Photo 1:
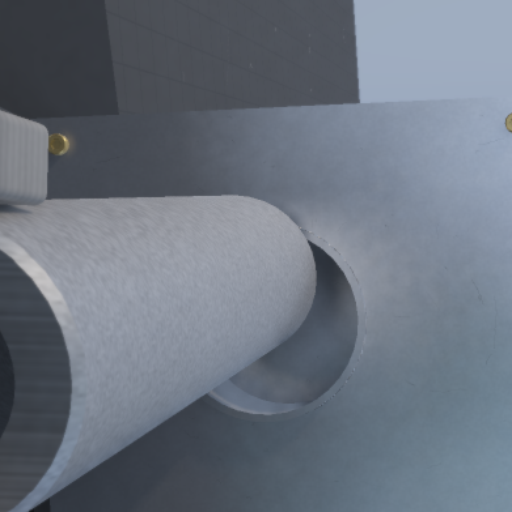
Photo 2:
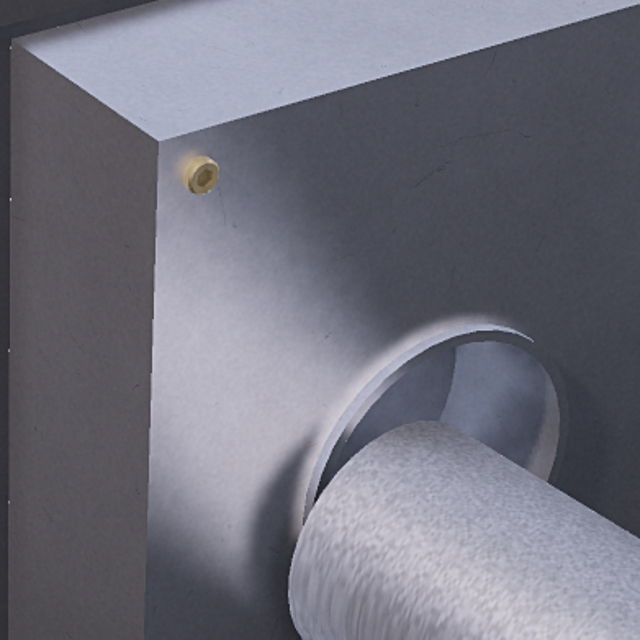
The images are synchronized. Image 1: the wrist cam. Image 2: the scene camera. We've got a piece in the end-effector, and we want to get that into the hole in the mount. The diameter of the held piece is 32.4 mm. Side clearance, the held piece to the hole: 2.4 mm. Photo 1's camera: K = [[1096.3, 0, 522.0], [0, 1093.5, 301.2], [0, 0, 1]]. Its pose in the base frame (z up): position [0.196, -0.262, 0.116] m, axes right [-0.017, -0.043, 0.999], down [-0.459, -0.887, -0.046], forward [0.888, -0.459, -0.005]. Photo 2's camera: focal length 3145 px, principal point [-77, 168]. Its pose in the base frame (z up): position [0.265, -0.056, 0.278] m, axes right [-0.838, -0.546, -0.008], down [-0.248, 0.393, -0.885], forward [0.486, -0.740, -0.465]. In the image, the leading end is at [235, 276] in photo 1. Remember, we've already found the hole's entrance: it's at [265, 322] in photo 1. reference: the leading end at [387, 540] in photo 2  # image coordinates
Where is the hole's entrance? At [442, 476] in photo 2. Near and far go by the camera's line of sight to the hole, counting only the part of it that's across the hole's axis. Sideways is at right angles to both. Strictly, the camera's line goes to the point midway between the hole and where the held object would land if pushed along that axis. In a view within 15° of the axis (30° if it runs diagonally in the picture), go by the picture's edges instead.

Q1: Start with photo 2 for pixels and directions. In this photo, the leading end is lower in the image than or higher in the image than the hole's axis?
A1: Lower
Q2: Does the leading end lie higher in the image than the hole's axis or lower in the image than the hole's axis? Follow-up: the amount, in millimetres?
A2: Lower, 10.3 mm
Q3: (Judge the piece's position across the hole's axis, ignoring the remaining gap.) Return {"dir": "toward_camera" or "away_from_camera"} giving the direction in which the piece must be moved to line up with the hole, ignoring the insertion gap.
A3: {"dir": "away_from_camera"}
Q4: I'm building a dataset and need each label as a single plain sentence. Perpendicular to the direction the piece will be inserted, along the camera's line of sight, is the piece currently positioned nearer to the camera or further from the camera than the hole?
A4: It is positioned nearer to the camera.
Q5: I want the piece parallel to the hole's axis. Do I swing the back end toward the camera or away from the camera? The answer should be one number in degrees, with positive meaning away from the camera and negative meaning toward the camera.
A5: -3.3
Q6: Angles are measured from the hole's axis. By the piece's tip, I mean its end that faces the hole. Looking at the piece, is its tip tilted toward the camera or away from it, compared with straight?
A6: toward
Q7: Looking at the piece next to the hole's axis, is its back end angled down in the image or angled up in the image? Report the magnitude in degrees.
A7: Up, 3.9°
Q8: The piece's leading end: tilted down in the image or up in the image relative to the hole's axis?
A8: Down
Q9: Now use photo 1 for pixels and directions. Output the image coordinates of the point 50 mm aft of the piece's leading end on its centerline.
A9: [152, 302]
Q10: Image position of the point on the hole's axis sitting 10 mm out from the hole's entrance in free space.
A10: [252, 323]
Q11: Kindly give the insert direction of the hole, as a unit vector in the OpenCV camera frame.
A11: [0.00, -0.01, 1.00]
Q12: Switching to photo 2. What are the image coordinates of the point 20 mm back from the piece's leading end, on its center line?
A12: [504, 617]
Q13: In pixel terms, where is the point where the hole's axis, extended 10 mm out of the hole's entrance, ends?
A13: [494, 515]
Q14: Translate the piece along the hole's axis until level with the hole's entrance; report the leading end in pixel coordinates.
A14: [379, 533]
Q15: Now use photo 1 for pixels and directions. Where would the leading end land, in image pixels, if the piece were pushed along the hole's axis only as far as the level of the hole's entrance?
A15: [237, 276]
